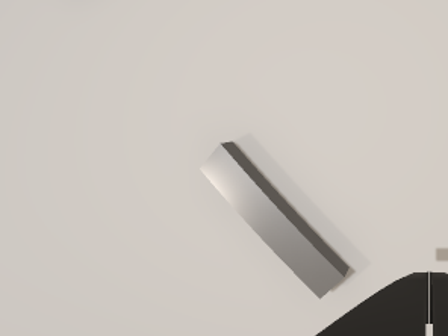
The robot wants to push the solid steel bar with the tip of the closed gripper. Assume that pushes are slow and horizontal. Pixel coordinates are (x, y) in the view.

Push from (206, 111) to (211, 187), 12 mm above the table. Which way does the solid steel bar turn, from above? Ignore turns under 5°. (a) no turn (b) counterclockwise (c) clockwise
b
